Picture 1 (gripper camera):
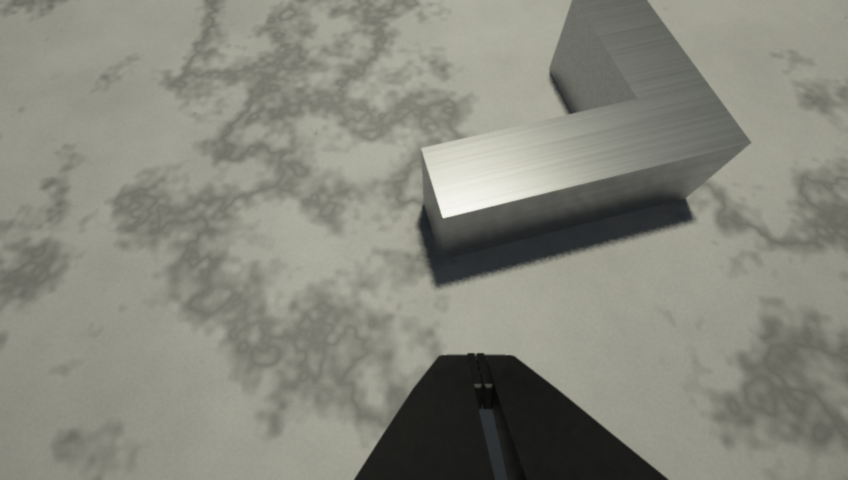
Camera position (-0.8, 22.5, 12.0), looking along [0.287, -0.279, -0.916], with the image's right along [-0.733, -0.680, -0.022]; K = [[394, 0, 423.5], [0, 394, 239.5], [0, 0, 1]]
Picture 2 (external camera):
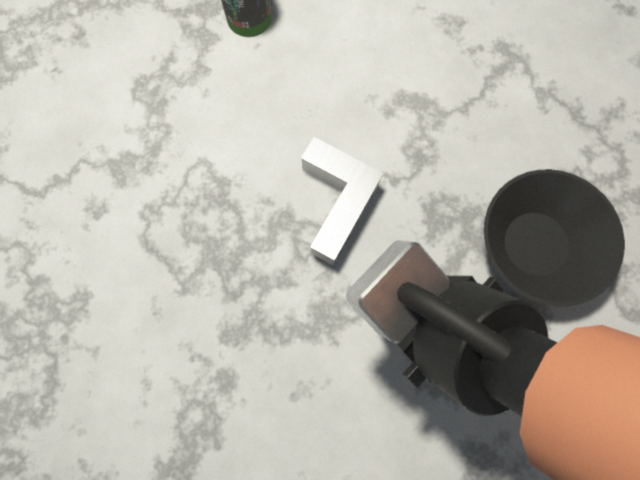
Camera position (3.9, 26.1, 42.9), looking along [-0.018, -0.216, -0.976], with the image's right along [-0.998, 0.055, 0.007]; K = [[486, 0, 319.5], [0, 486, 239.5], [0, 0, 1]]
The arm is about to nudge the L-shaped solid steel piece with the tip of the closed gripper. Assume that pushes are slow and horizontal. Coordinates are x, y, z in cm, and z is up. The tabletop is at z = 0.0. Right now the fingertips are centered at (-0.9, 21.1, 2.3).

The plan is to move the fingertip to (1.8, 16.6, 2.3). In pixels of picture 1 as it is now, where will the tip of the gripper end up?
(503, 179)

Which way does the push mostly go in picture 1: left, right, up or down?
up

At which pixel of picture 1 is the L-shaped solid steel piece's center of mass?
(585, 137)

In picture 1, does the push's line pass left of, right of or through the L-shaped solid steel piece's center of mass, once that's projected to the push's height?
Left of it

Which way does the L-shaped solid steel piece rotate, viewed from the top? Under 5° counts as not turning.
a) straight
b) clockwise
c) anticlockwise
b

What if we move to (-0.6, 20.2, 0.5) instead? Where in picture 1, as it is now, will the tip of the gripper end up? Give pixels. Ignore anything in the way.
(483, 340)

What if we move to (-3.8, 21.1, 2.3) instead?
(580, 460)
